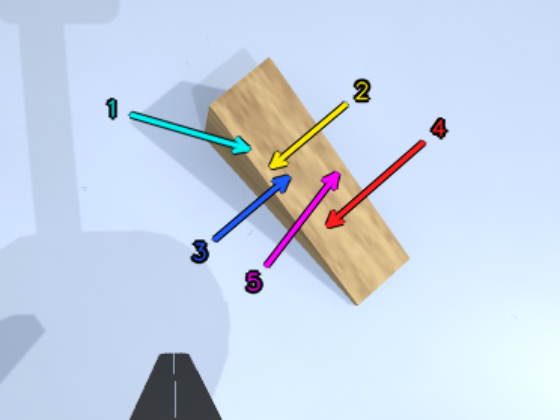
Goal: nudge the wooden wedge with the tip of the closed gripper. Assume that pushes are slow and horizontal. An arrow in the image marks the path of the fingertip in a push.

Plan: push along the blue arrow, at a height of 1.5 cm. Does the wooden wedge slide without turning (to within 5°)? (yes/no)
no
